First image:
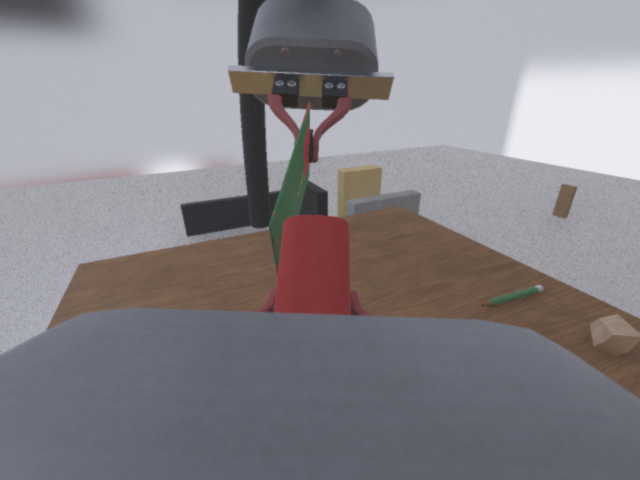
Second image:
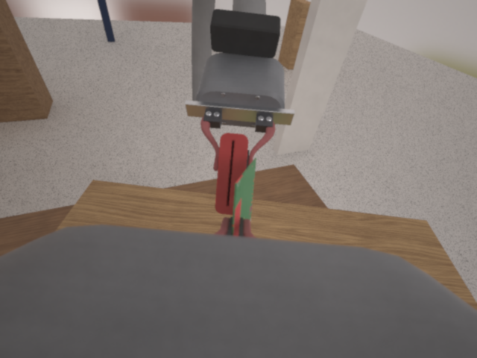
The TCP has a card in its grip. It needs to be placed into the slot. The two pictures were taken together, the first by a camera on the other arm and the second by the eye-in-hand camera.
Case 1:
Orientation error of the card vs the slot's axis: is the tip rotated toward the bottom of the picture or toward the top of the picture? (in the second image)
up
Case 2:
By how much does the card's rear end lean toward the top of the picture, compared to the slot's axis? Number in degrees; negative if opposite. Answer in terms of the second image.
-2.8
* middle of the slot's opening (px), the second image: (230, 174)
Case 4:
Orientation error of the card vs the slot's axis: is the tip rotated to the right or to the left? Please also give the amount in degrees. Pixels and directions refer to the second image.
8.2 degrees right
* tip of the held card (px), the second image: (252, 190)
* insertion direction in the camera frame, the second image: [0.03, -0.17, 0.98]
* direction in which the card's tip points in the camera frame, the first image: [-0.17, 0.81, -0.56]
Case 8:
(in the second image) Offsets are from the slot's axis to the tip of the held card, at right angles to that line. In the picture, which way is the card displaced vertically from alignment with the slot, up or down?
Down
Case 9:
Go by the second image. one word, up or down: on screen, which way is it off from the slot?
down
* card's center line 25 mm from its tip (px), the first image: (287, 219)
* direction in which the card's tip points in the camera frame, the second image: [0.17, -0.22, 0.96]
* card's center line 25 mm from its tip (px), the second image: (248, 199)
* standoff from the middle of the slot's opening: 4.4 mm
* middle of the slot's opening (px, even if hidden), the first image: (317, 259)
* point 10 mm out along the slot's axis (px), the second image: (229, 175)
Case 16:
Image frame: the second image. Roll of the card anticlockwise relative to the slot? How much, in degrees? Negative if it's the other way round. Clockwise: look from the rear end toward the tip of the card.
0.6
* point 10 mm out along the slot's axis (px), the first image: (318, 239)
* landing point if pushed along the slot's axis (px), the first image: (274, 269)
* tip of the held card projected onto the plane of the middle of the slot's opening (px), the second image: (252, 189)
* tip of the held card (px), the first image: (275, 260)
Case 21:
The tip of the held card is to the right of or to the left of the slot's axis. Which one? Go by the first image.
left
